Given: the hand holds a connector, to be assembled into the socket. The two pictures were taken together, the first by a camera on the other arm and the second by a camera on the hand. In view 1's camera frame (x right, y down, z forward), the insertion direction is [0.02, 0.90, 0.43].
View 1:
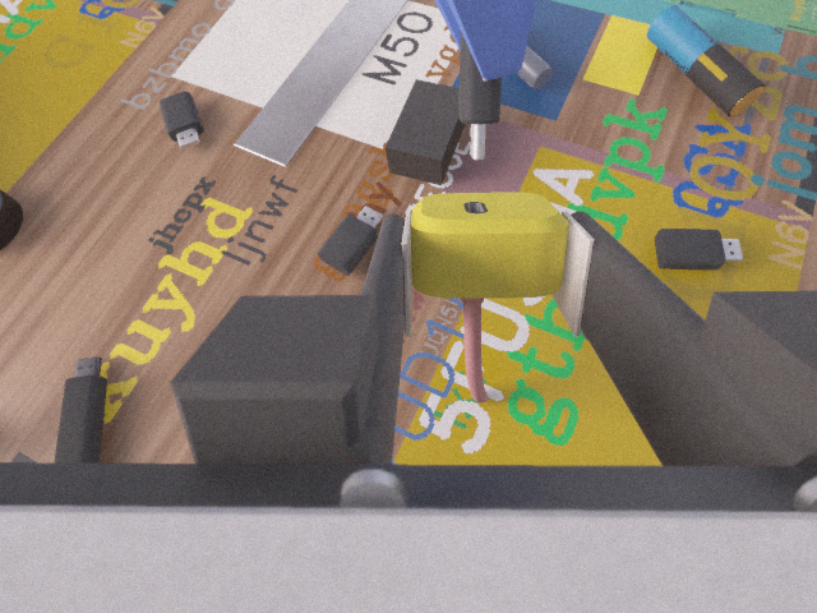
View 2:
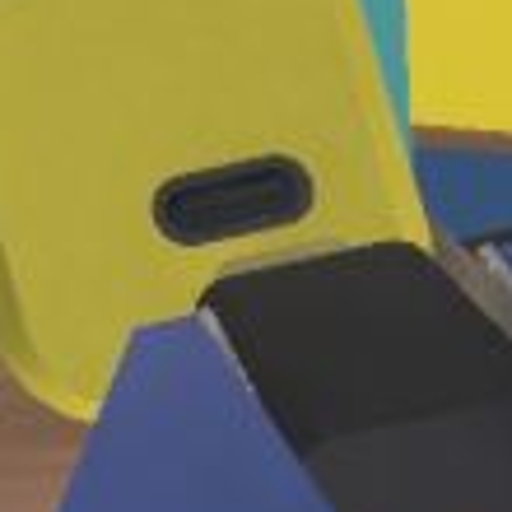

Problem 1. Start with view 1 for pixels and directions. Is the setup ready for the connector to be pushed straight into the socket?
Yes. It's lined up and straight, so push it straight in.
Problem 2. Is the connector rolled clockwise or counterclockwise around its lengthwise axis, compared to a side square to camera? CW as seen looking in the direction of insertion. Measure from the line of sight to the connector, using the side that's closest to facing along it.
counterclockwise
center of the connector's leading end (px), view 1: (477, 157)
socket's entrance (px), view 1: (475, 207)
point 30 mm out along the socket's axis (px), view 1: (480, 51)
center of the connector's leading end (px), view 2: (282, 266)
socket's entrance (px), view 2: (232, 200)
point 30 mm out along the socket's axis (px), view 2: (402, 427)
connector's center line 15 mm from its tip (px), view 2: (371, 385)
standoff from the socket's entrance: 11 mm
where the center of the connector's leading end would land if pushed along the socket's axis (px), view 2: (232, 200)
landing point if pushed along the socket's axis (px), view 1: (475, 207)
